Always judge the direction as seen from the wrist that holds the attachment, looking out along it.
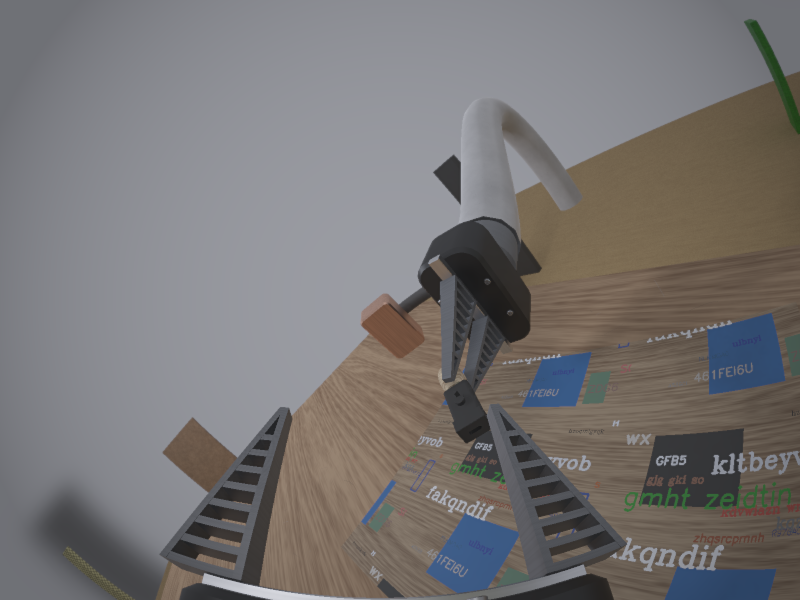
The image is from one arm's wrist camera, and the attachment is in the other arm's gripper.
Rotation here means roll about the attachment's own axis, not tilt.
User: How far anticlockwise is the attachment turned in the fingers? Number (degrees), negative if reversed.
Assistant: 6.2
